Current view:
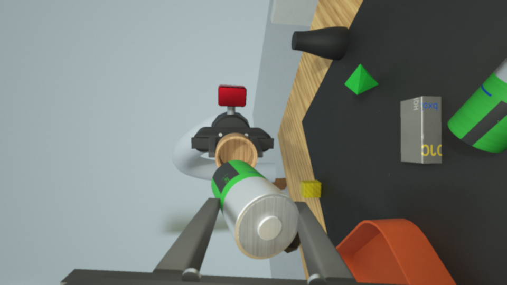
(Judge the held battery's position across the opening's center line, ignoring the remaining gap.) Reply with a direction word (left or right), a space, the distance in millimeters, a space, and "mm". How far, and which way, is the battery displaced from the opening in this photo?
left 5.5 mm

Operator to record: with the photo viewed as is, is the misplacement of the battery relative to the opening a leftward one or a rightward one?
Leftward

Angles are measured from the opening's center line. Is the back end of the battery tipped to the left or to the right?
right

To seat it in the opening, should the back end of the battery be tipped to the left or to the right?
left
